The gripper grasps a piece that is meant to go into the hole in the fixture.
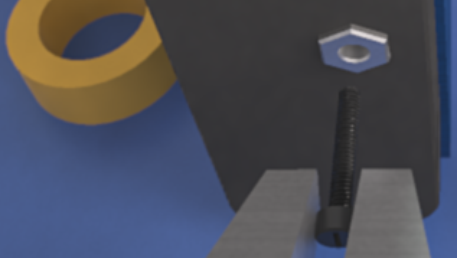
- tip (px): (349, 91)
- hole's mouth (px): (354, 53)
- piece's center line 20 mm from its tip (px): (337, 238)
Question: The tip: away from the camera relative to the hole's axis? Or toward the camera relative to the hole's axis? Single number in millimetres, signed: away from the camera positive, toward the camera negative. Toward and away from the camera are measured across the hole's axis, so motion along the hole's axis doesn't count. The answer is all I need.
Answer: -0.1
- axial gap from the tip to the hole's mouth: 6.1 mm
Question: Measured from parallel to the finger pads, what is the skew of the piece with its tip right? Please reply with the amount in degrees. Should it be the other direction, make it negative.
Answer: -1
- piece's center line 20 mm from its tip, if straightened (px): (337, 238)
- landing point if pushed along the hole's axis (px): (353, 53)
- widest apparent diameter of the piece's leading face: 22 px
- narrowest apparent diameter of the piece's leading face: 11 px
